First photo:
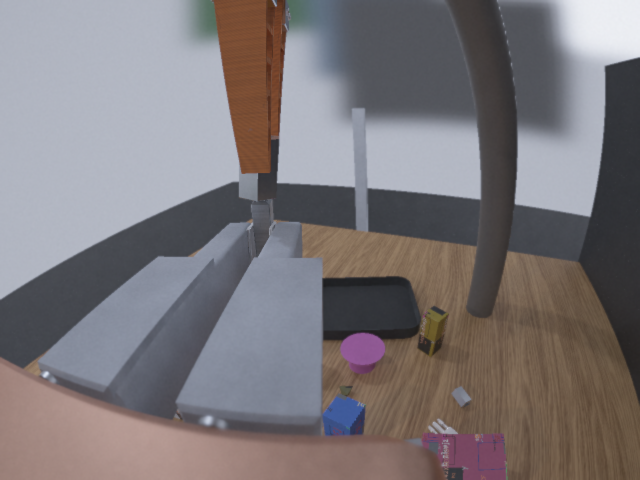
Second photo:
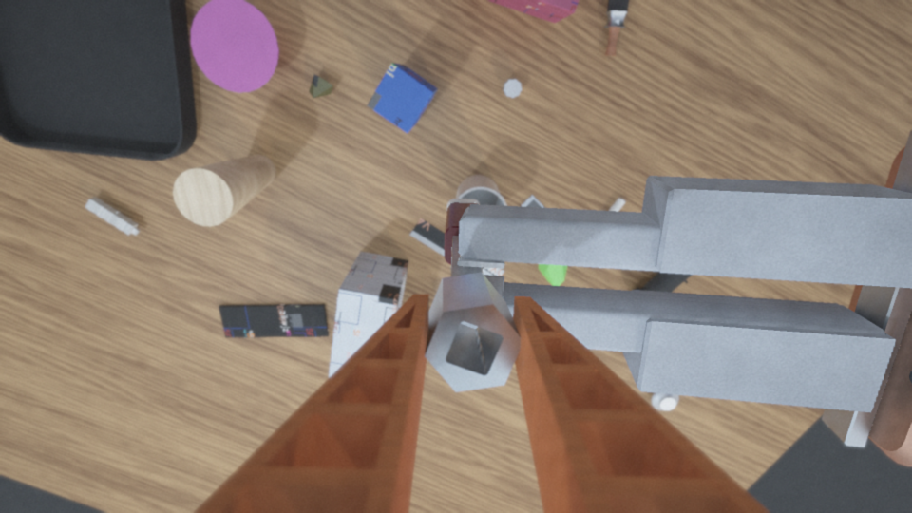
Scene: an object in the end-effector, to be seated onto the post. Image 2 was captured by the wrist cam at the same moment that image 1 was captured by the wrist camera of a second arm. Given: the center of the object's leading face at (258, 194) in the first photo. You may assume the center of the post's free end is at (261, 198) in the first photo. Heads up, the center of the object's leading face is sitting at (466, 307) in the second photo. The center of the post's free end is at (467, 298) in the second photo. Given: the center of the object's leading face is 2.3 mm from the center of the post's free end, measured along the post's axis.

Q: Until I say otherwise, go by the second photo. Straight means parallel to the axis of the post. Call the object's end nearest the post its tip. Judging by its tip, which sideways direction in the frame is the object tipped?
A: Left

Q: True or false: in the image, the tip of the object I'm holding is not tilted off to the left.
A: False

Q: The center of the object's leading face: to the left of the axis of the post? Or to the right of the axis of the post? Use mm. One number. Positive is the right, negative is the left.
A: -0.1

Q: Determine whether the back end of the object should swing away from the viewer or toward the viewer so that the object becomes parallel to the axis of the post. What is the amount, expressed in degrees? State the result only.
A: Away, 6 degrees

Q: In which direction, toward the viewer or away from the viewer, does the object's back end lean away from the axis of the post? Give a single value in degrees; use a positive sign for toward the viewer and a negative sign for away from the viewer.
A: 6

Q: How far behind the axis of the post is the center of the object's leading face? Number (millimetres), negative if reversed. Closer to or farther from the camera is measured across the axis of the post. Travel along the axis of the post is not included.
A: 1.6

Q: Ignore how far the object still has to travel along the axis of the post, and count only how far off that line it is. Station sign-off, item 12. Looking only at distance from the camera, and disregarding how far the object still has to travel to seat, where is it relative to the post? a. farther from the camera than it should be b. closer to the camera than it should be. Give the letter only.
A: a

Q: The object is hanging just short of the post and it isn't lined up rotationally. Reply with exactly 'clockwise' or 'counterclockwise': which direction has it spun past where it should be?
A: clockwise

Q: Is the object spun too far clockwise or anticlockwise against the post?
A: clockwise
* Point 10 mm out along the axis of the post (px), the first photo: (260, 179)
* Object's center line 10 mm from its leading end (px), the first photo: (258, 175)
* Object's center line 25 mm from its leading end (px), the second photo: (472, 341)
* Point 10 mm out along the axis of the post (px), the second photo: (467, 313)
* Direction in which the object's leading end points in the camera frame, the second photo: [-0.02, -0.20, 0.98]
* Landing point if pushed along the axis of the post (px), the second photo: (466, 303)
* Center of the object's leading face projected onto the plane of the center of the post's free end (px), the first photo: (258, 198)
